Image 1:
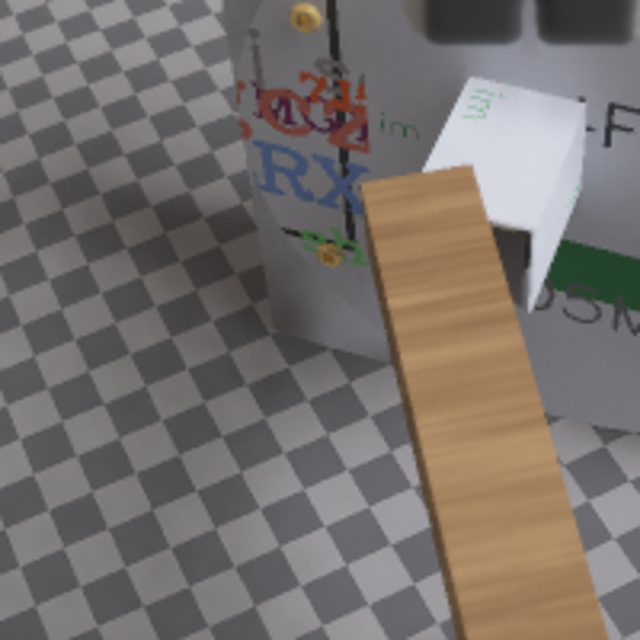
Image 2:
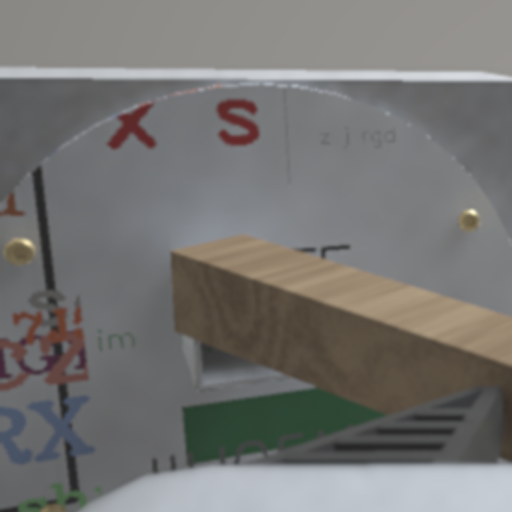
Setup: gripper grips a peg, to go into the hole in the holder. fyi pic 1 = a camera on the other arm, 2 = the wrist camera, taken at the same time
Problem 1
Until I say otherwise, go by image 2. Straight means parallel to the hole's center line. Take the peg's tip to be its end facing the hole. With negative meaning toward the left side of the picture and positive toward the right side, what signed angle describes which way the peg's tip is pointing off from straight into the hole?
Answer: -28°
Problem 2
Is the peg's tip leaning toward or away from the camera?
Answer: It's leaning toward the camera.
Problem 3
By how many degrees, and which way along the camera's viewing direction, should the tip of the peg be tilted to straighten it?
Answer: 17° away from the camera
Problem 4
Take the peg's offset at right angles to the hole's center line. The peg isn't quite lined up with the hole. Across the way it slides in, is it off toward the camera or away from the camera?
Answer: toward
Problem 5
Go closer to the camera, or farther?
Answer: Farther.
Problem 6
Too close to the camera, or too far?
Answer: Too close.
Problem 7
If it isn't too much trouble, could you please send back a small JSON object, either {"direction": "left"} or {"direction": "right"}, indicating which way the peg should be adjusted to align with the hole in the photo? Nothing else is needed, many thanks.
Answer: {"direction": "right"}
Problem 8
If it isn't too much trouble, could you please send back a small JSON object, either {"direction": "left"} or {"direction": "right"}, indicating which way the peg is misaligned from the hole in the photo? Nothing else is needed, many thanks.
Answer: {"direction": "left"}
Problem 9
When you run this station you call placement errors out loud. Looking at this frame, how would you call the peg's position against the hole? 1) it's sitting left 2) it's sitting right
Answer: 1
